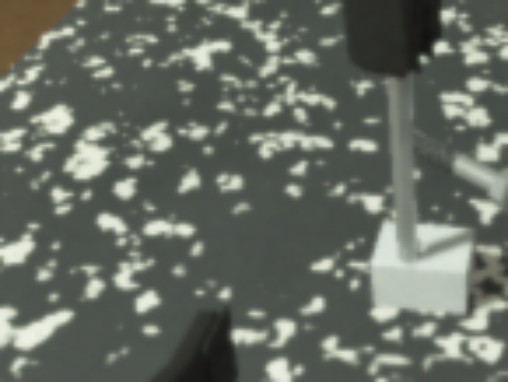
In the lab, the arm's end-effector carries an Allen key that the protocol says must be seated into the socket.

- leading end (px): [408, 257]
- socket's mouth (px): [416, 246]
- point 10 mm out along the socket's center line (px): [414, 209]
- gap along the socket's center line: 0.2 mm
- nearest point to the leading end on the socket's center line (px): [416, 245]
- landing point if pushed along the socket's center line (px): [408, 258]
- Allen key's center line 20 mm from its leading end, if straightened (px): [403, 181]
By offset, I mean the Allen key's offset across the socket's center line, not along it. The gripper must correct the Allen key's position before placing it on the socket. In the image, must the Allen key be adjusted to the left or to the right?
To the right
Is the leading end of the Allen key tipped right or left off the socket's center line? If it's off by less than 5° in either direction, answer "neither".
neither
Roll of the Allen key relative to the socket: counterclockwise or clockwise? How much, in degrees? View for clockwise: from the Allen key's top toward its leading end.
Hard to tell from this view: somewhere between 22° clockwise and 40° counterclockwise. I'd look again from closer, or from another side.
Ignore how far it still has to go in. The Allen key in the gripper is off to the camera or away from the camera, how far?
To the camera, 4.1 mm.
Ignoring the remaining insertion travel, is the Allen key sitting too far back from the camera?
No.
